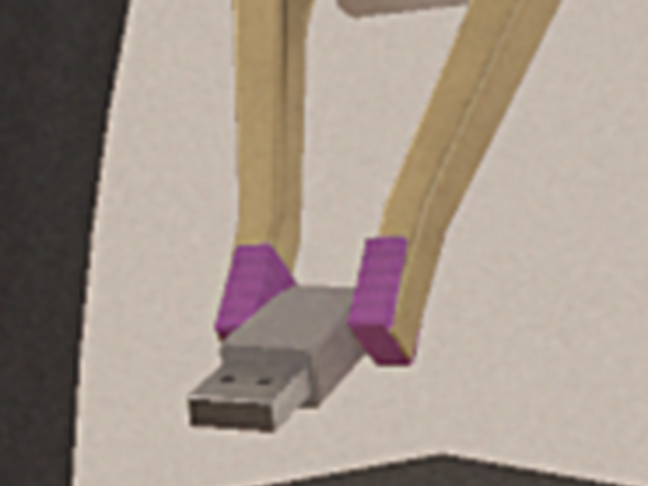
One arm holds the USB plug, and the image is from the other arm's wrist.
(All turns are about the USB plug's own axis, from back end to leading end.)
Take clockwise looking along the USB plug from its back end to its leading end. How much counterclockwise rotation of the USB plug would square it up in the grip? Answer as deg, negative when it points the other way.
-5
